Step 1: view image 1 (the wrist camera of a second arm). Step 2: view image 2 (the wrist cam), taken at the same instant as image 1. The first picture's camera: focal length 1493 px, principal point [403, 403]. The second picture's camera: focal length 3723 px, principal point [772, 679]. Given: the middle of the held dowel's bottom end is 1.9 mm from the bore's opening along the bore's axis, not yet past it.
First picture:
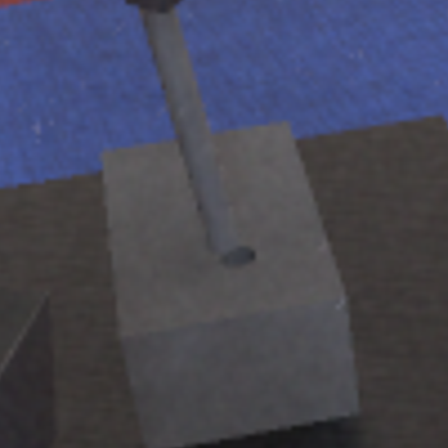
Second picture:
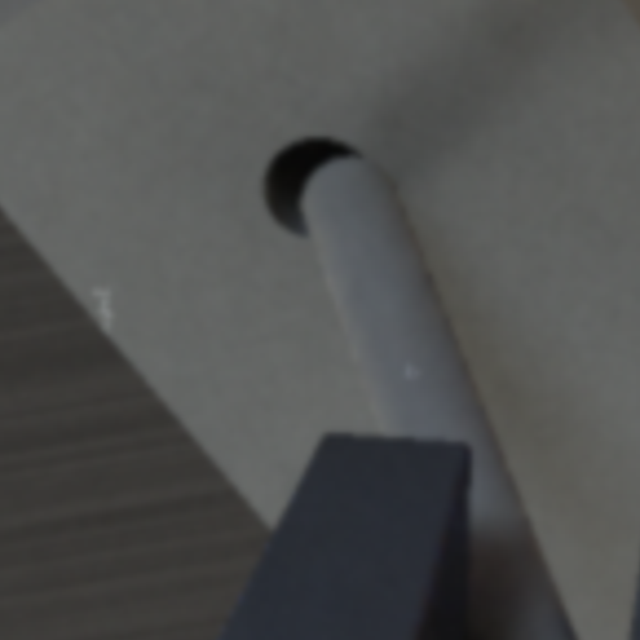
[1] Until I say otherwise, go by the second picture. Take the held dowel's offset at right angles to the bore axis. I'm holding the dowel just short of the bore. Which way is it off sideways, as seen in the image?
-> Right.
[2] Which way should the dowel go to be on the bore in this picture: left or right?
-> left
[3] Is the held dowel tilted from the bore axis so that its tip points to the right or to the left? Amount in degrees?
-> Left, 9 degrees
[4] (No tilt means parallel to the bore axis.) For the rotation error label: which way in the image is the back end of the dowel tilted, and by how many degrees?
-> Right, 9°
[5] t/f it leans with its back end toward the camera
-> false
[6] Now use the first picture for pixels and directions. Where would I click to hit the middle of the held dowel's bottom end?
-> [226, 245]
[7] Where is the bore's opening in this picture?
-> [237, 256]
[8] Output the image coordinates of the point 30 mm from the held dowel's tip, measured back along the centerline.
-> [178, 82]
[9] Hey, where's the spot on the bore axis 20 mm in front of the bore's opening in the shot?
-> [219, 153]
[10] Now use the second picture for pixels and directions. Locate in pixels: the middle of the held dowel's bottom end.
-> [350, 201]
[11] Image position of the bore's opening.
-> [318, 188]
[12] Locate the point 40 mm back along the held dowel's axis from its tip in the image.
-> [481, 550]
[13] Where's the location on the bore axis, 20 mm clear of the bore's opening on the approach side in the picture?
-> [319, 334]
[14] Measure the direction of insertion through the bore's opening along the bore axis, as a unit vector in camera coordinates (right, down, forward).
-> [-0.11, -0.51, 0.85]
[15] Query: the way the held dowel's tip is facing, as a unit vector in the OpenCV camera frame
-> [-0.26, -0.55, 0.80]
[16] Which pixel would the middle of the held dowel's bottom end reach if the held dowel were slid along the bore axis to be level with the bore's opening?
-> [350, 188]
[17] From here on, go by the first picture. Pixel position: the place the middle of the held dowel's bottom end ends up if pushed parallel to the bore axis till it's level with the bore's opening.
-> [227, 254]
